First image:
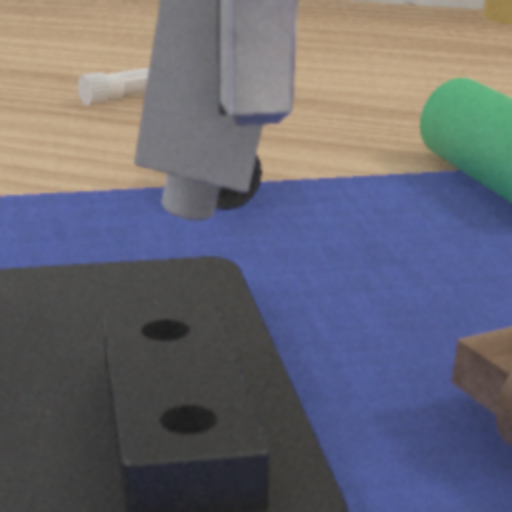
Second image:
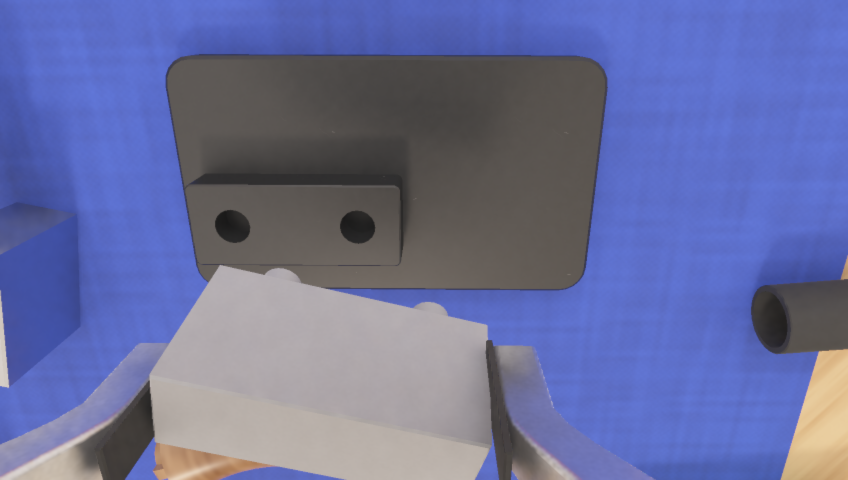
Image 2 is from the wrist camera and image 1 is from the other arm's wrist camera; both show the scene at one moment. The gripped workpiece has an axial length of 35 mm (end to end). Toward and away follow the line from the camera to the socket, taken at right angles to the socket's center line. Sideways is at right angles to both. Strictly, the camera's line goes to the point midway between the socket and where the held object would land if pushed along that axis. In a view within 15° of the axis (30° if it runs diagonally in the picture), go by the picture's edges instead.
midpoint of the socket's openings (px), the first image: [176, 371]
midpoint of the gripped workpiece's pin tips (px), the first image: [197, 179]
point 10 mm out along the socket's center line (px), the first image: [174, 314]
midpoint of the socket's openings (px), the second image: [295, 226]
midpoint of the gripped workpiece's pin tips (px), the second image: [357, 298]
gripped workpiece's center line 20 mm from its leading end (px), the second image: [337, 370]
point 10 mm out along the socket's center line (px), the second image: [284, 242]
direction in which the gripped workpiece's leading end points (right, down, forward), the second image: [0.06, -0.55, 0.83]
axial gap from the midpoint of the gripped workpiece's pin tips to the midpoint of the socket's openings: 25.1 mm
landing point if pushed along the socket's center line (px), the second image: [370, 251]
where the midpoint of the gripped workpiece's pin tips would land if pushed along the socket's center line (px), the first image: [199, 320]

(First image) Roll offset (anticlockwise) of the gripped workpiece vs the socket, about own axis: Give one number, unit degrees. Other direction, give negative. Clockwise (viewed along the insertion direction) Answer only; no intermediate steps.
-14

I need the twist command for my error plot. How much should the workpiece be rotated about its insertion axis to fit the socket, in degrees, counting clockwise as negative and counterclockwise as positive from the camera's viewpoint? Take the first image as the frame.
14°

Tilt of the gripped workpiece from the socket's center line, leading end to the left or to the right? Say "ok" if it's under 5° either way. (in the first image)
left

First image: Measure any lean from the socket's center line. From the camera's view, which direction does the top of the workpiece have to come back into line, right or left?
Left

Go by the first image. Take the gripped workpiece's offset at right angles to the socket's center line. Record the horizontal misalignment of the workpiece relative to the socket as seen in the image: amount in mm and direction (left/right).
4.3 mm right

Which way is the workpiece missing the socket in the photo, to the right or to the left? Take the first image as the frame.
It's missing it to the right.

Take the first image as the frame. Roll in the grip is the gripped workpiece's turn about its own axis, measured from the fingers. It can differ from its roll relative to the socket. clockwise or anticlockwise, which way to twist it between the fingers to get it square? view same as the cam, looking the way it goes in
anticlockwise

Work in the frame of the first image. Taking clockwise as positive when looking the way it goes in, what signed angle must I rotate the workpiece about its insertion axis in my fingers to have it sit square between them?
-14°

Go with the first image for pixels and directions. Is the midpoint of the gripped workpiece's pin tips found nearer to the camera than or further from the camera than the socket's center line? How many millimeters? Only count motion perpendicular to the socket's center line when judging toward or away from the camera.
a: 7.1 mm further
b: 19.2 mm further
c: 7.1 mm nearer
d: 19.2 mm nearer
b

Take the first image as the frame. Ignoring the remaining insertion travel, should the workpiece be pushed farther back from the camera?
No.

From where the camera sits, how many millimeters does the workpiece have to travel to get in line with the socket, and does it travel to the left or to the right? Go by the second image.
19.5 mm, to the left
